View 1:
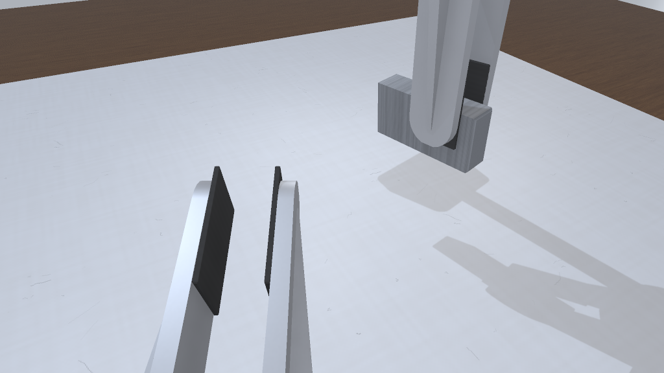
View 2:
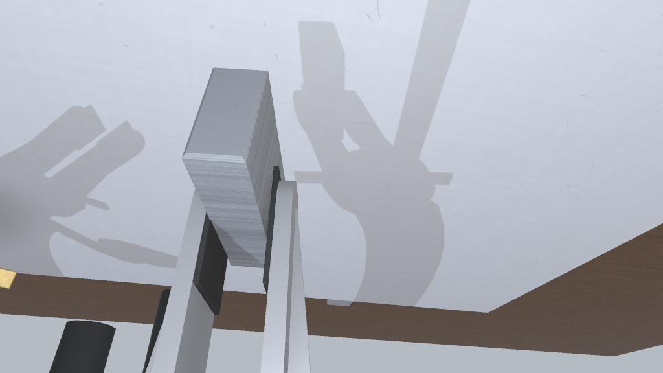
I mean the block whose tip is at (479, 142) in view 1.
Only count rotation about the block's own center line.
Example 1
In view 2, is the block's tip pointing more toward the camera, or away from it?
Away

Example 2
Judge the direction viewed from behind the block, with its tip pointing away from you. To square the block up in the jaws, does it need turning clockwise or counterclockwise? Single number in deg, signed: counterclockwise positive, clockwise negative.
5

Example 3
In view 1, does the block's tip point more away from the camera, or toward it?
Toward

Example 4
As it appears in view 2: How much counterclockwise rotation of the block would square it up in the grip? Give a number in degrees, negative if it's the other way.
5

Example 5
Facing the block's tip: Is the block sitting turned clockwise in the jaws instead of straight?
No

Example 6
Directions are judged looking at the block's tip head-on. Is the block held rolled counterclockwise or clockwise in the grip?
Counterclockwise
